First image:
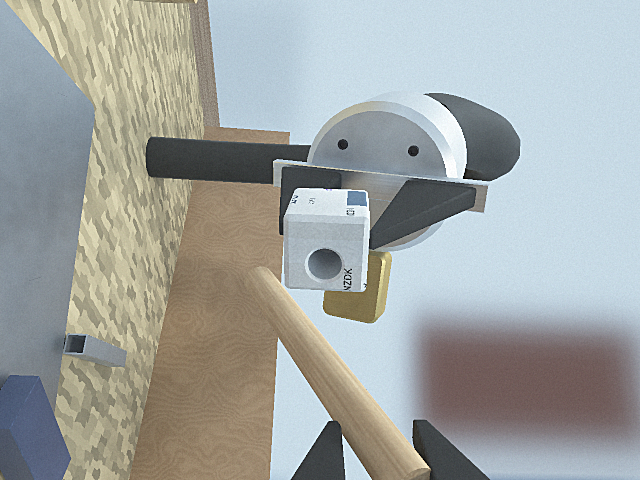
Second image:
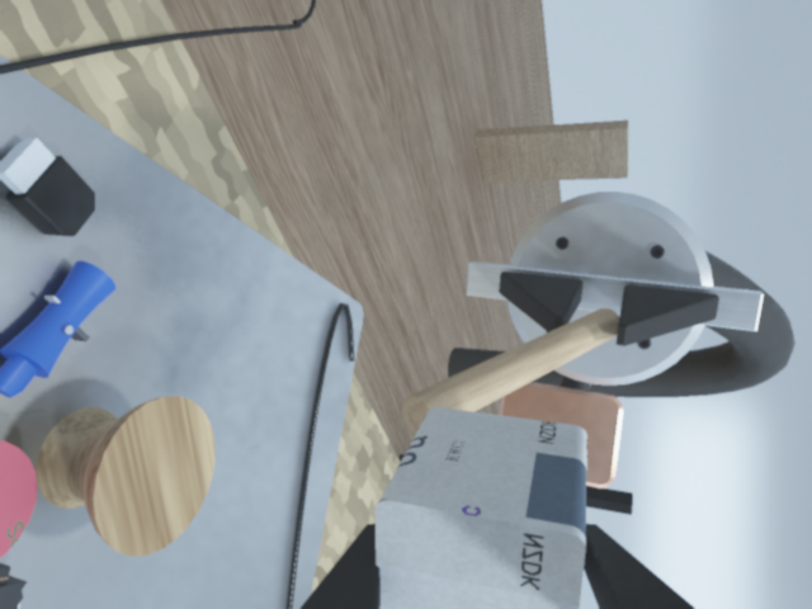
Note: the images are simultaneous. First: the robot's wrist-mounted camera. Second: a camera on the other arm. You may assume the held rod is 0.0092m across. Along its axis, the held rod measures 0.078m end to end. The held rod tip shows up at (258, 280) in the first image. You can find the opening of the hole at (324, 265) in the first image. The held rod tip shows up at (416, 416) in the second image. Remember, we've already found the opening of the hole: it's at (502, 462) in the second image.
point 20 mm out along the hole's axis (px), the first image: (320, 296)
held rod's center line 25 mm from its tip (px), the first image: (290, 323)
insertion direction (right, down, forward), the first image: [0.07, -0.39, 0.92]
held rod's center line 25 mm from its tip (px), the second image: (492, 379)
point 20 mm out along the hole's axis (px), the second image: (515, 412)
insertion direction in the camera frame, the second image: [-0.28, 0.28, -0.92]
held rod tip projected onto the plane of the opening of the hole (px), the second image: (399, 445)
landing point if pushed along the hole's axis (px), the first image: (265, 263)

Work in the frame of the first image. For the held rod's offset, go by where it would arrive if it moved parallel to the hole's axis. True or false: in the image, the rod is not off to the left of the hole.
False

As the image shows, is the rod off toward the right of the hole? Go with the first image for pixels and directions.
No

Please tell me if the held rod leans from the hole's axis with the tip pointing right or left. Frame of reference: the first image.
left

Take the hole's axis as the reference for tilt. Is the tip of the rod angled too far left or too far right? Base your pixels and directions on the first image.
Too far left
